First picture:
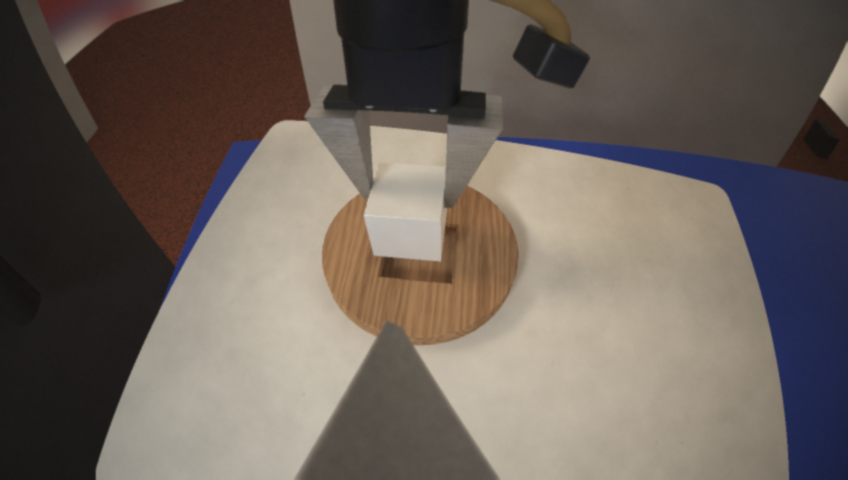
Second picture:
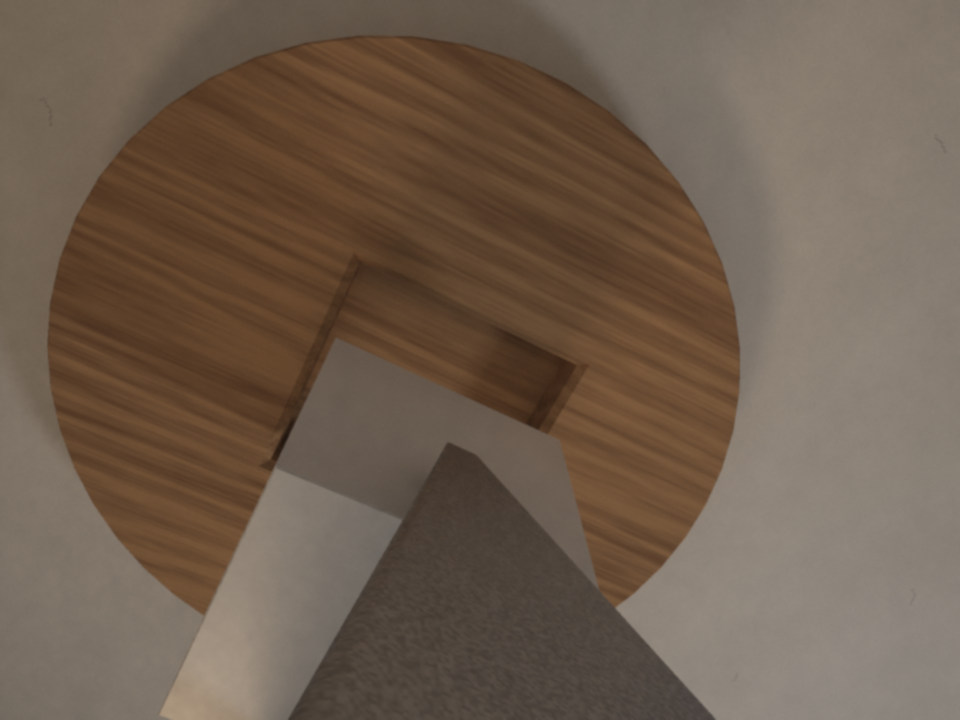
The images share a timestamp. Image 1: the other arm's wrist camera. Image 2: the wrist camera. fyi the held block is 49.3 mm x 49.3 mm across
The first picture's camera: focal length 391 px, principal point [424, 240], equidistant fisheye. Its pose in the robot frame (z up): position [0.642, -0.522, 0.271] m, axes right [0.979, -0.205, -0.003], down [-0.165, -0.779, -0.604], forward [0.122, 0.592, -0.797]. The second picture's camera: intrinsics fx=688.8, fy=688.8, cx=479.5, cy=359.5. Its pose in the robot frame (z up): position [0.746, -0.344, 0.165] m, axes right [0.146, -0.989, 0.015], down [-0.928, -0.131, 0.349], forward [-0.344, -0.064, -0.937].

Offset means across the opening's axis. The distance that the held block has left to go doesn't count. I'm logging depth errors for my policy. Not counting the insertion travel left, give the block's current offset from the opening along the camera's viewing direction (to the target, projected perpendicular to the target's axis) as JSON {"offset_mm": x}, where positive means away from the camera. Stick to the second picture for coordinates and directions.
{"offset_mm": 5.9}

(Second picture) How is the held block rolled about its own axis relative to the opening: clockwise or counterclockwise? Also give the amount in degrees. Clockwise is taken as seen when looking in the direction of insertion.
Clockwise, 0.7°

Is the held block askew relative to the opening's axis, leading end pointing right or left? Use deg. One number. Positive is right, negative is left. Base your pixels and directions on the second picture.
-0.9

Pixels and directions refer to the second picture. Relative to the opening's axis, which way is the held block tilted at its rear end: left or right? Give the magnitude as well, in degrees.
Right, 0.9°

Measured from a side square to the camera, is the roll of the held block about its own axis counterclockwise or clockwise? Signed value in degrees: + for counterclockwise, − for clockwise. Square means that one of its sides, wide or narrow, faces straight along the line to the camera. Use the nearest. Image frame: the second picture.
-17.6

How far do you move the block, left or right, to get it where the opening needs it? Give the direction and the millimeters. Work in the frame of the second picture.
2.0 mm right

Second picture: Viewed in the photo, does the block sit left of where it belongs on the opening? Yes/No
Yes

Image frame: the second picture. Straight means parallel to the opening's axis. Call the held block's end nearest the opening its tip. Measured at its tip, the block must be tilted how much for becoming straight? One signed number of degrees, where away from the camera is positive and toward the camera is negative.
+2.2°

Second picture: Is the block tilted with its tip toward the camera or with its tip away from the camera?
It's tilted 2.2° with its tip toward the camera.
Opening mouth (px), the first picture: [420, 249]
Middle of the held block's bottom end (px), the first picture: [411, 231]
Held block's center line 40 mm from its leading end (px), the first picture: [408, 196]
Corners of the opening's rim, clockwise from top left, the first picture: [392, 220], [456, 226], [451, 282], [380, 275]
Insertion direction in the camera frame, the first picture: [0.00, 0.60, 0.80]
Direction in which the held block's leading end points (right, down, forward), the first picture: [0.04, 0.59, 0.81]
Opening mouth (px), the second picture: [419, 416]
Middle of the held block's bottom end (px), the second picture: [398, 484]
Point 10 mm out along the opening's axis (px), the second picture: [416, 435]
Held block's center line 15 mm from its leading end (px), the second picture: [392, 528]
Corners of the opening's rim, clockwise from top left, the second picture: [358, 262], [578, 367], [471, 547], [268, 463]
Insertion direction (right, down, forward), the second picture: [-0.01, -0.35, 0.94]
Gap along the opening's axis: 22.0 mm
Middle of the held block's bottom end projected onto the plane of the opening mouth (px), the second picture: [407, 437]
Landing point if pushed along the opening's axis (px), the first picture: [412, 248]

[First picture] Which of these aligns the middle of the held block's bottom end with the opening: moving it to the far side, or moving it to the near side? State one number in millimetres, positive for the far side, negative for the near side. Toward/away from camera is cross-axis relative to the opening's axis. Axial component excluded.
-1.2
